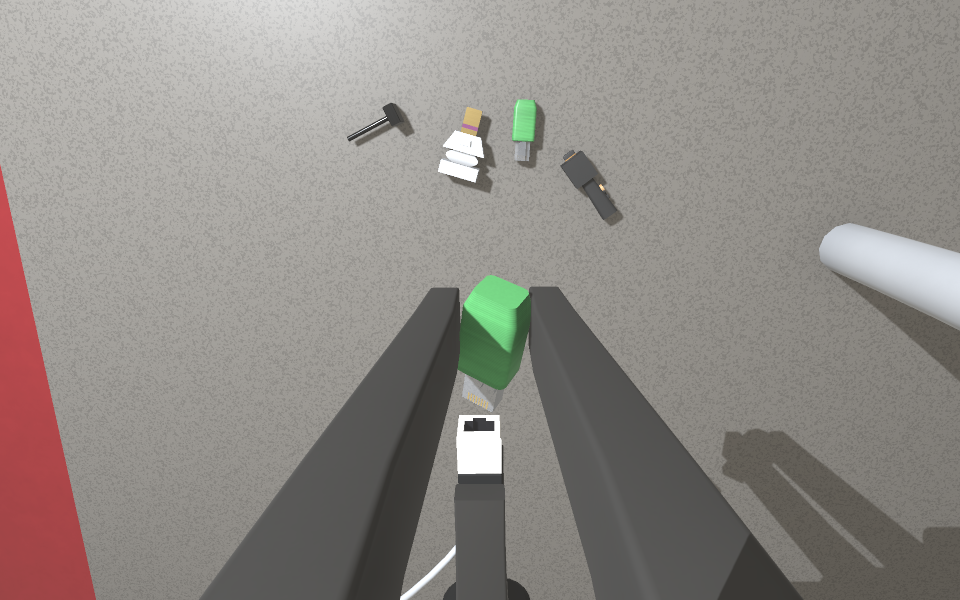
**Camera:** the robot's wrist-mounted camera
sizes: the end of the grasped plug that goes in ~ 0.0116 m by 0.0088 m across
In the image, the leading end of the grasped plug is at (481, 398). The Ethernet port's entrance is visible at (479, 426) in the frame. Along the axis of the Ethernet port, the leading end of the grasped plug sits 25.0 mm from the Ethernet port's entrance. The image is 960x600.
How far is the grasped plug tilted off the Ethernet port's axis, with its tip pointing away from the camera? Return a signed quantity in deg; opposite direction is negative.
19
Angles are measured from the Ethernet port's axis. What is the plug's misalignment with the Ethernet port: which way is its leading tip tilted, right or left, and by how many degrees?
Left, 8 degrees
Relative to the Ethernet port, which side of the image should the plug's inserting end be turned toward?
Right
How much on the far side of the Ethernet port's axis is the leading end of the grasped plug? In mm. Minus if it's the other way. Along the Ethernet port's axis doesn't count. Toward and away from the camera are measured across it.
-21.1
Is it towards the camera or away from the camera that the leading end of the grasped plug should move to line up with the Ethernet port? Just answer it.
Away
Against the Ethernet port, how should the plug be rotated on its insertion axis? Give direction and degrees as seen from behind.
Anticlockwise 27°
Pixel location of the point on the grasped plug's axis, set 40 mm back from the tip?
(498, 306)
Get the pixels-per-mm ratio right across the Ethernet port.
2.6
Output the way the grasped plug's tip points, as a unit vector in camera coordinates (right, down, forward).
[-0.12, 0.77, 0.62]
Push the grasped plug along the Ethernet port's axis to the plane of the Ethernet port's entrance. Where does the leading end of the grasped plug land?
(483, 461)
